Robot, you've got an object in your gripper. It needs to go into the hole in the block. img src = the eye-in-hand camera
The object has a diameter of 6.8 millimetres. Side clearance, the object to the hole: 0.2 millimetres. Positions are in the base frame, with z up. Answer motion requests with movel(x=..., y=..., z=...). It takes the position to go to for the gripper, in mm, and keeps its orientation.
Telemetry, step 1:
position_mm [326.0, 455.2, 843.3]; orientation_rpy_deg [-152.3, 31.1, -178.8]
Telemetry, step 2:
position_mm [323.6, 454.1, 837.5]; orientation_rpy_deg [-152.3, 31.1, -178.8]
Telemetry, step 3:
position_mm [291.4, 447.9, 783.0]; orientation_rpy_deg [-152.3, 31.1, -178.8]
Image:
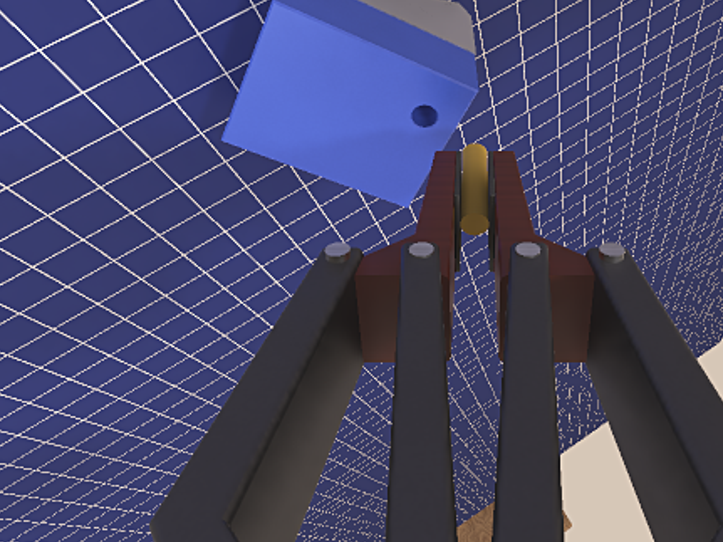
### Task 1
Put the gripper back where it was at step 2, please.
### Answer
movel(x=323.6, y=454.1, z=837.5)
